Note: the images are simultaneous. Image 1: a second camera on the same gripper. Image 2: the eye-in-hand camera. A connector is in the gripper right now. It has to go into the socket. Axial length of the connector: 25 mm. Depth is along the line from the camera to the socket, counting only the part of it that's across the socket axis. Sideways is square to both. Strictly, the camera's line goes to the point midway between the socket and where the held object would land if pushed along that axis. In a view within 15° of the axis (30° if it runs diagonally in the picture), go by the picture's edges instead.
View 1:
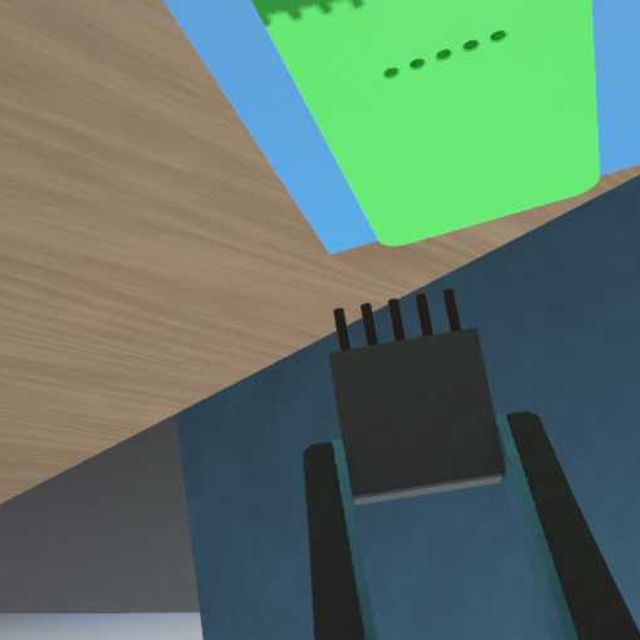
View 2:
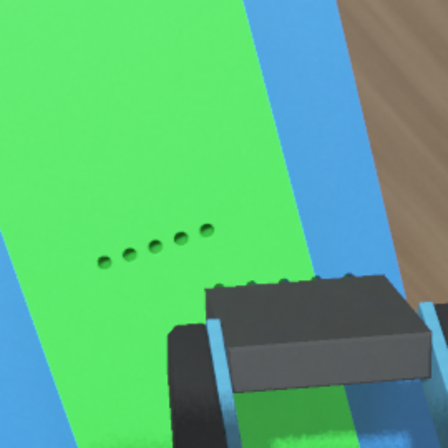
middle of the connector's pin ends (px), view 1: (392,300)
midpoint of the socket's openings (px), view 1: (443,55)
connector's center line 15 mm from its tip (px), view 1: (413,412)
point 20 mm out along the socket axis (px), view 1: (472,191)
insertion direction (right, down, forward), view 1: [-0.13, -0.96, 0.26]
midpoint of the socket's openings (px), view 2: (155,247)
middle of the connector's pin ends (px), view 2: (284,284)
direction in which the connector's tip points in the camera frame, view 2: [-0.01, -0.36, 0.93]
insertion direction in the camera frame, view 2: [-0.02, -0.40, 0.92]
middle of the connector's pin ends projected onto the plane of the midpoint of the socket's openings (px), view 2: (243,207)
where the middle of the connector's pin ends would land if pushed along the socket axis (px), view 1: (354,93)
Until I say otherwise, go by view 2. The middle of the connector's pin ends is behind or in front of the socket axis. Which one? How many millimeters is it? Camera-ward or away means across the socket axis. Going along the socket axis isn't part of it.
1 mm in front
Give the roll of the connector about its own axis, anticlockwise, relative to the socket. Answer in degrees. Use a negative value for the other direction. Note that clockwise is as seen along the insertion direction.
-14
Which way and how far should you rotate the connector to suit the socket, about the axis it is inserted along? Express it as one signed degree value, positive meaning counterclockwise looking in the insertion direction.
+14°
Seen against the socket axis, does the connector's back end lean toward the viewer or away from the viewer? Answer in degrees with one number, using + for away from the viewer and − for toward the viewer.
-2
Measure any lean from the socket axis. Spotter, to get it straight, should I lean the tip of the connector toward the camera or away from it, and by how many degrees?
Toward the camera, 2°
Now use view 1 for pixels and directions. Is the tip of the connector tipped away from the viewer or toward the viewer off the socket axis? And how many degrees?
2 degrees toward
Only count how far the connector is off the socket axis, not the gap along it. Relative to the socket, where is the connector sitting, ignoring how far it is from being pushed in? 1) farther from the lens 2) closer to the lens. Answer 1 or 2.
1
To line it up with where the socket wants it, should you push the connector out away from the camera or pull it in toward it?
Pull in
